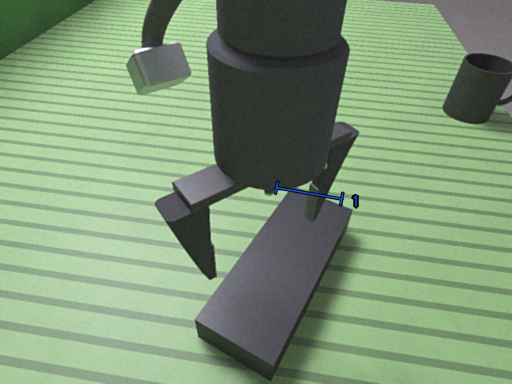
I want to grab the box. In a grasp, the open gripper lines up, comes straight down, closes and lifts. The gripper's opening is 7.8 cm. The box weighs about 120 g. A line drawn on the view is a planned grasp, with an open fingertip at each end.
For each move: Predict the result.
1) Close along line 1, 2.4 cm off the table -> A finger catches its edge, and pushes it aside.
